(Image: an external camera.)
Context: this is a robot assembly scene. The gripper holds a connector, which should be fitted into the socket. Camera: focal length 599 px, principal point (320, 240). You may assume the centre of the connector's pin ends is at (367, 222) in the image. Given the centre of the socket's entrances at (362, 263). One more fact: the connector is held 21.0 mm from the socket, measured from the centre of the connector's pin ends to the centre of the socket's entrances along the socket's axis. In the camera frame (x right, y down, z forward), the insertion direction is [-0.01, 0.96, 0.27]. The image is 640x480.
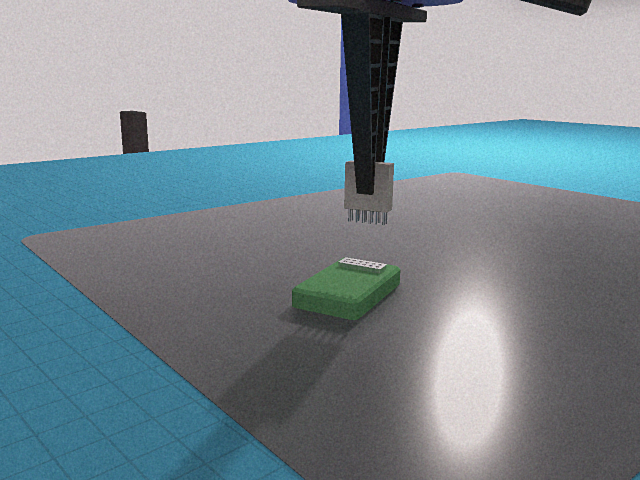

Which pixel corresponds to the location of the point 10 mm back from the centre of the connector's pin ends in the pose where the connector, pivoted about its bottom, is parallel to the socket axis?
(368, 202)
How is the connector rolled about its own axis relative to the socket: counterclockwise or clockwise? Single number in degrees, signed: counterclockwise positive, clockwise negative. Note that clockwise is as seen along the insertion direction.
+4.4
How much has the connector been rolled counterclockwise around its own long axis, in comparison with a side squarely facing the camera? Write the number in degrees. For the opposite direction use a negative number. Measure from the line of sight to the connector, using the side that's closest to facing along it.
-18.5
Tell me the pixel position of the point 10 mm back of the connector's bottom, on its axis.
(368, 202)
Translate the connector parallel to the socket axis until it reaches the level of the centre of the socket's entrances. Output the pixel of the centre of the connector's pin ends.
(366, 263)
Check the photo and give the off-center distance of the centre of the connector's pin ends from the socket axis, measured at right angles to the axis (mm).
1.8 mm
